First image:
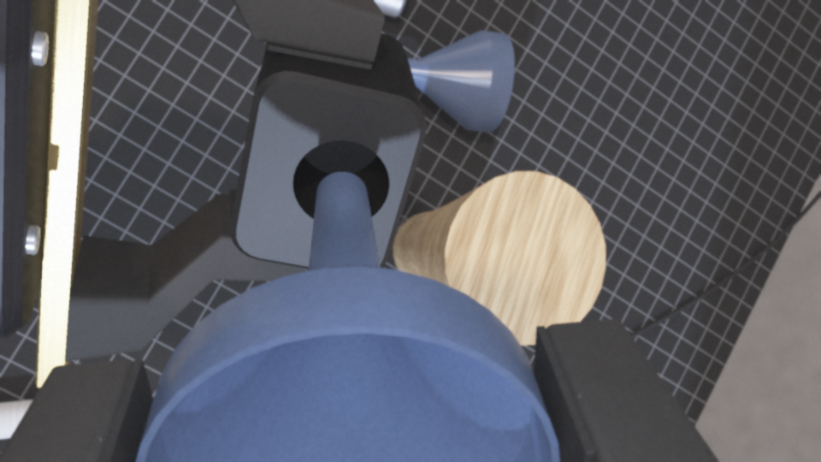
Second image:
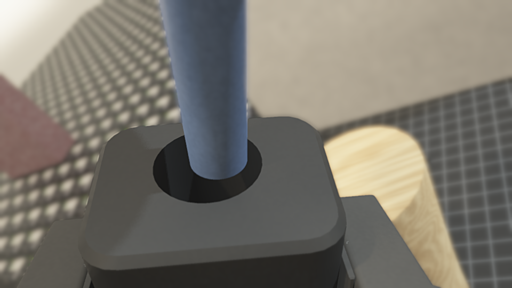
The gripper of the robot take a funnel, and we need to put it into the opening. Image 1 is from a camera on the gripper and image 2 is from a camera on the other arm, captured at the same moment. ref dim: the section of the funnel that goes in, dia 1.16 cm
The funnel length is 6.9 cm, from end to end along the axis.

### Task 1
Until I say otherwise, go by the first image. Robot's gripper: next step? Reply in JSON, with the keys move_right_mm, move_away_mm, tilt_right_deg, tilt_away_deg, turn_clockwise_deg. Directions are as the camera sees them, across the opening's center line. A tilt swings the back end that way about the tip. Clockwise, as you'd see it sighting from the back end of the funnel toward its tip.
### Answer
{"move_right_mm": 0.0, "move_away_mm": -1.9, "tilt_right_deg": 0, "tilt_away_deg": 0, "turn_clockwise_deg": 0}
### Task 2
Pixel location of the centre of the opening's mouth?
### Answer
(341, 185)
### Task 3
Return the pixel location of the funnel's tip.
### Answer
(342, 194)
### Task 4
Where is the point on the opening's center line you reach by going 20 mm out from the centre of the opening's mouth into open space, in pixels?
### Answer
(342, 240)
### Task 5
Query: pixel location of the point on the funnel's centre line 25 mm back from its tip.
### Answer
(344, 268)
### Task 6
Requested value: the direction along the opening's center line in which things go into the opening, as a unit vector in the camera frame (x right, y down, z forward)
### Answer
[-0.09, -0.50, 0.86]
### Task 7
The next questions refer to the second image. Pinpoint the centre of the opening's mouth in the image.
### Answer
(207, 163)
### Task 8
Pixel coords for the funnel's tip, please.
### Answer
(218, 159)
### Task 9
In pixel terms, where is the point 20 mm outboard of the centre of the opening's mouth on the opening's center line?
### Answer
(195, 52)
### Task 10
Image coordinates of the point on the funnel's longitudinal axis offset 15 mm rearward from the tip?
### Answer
(211, 80)
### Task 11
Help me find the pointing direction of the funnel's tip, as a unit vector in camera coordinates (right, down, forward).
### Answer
[0.02, 0.77, 0.63]
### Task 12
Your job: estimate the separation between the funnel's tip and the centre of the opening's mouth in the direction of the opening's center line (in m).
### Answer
0.0002 m
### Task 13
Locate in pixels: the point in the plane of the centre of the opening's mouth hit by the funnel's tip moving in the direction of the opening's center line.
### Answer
(218, 160)
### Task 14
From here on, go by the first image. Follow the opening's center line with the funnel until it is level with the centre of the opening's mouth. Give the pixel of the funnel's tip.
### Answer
(341, 194)
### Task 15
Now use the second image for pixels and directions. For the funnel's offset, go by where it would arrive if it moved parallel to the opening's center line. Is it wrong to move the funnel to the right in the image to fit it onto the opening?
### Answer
Yes
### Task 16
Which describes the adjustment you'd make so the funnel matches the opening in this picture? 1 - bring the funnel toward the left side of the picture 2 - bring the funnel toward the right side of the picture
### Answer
1
